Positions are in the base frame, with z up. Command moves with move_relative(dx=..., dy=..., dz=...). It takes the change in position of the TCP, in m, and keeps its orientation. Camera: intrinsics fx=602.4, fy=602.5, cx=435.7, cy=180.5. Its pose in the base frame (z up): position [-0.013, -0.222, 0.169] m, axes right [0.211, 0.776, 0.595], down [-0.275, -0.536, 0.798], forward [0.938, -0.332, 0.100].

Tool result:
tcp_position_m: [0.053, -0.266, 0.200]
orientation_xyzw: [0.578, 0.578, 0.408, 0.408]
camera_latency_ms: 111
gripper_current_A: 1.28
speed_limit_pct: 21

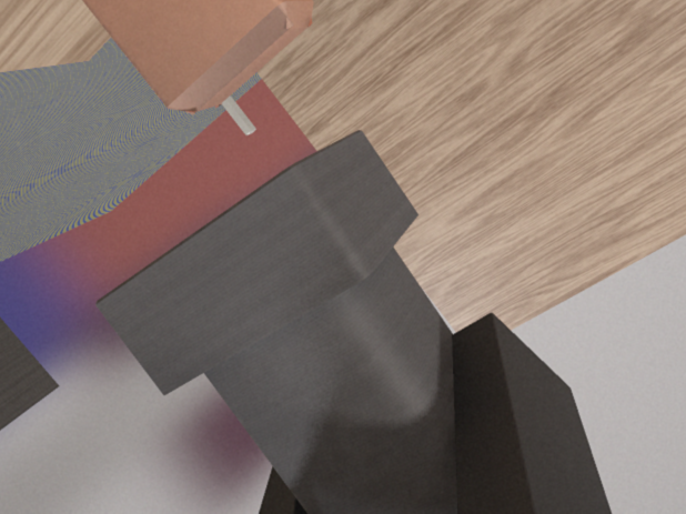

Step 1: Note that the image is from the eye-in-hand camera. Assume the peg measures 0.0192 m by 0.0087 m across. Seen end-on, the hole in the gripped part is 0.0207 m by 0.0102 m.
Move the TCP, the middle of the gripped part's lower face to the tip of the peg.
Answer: move_relative(dx=0.004, dy=0.011, dz=-0.012)
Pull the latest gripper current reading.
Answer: 1.28 A
